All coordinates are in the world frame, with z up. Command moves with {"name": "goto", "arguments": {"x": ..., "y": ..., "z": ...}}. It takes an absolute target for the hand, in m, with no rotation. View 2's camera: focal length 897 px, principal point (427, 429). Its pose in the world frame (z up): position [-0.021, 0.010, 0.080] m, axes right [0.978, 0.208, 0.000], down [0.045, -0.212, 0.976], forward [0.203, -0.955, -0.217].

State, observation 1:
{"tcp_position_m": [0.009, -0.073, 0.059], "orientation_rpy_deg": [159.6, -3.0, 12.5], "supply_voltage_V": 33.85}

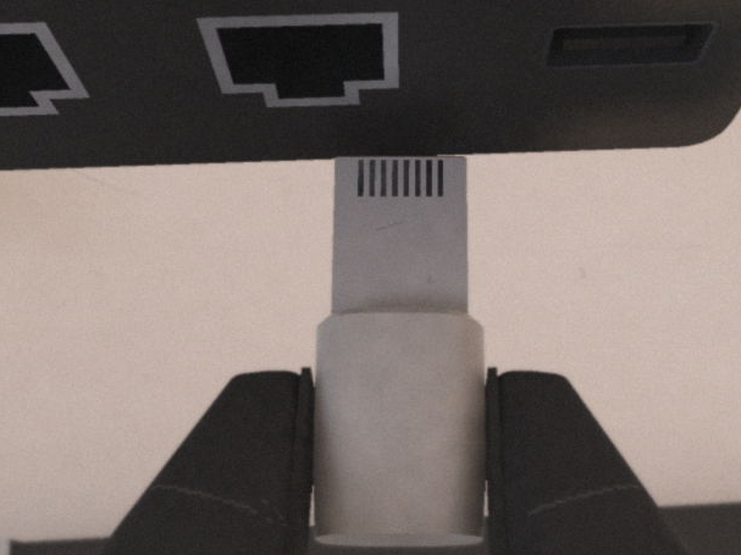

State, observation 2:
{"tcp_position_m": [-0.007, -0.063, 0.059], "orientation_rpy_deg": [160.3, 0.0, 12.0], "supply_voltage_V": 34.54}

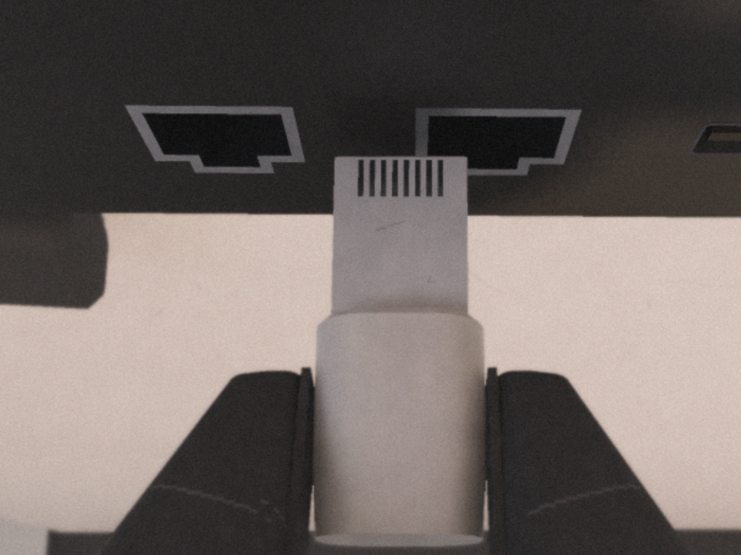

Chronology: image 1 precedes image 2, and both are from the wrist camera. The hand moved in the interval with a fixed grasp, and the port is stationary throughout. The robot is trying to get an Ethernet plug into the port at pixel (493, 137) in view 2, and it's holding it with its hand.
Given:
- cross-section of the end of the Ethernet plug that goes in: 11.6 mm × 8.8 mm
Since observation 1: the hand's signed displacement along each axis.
[-0.016, 0.010, 0.000]
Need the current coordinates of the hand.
[-0.007, -0.063, 0.059]
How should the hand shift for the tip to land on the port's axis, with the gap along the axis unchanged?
{"name": "goto", "arguments": {"x": 0.001, "y": -0.061, "z": 0.059}}
